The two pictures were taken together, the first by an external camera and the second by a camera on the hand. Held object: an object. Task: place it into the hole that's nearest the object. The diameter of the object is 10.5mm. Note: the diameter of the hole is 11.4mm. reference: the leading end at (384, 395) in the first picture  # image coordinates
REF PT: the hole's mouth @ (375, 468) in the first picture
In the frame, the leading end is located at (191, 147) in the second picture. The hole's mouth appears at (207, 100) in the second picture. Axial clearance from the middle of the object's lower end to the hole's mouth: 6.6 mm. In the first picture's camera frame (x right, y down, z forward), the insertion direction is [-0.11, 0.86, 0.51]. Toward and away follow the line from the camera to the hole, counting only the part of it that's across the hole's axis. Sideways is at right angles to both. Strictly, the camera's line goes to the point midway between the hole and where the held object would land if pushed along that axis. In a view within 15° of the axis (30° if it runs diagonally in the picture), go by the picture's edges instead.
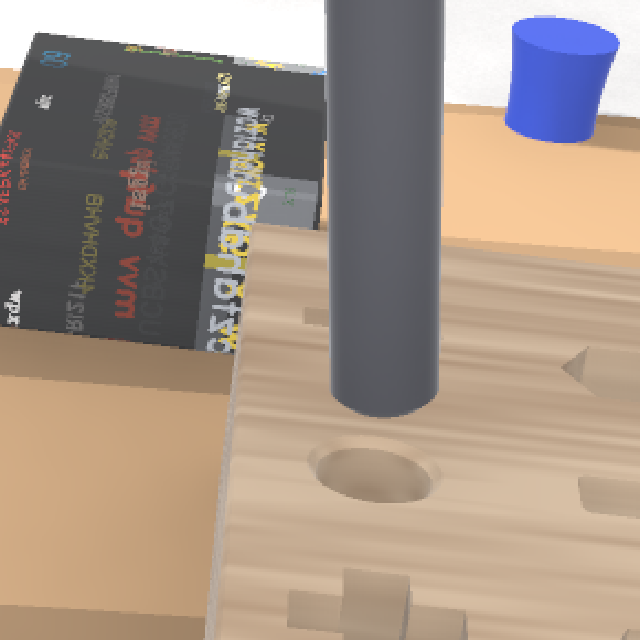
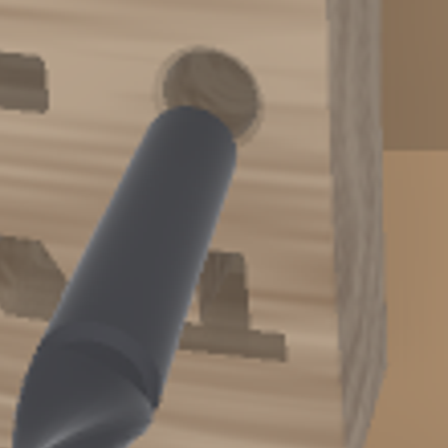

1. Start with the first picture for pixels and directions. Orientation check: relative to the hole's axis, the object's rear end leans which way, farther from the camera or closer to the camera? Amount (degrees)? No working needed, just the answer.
closer, 3°
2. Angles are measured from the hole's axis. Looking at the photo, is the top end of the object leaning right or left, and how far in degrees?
Left, 8°
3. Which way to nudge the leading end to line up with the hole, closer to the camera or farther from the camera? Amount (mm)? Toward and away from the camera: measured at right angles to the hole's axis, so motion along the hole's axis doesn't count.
closer, 2.8 mm
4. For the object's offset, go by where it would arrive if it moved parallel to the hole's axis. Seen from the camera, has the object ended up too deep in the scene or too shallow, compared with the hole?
Too deep
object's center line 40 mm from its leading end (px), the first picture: (384, 1)
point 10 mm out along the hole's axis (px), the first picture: (389, 377)
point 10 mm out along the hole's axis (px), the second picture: (180, 137)
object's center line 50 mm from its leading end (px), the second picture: (88, 400)
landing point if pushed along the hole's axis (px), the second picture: (209, 123)
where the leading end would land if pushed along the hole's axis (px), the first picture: (374, 454)
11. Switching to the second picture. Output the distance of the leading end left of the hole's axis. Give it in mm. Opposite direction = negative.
-1.6
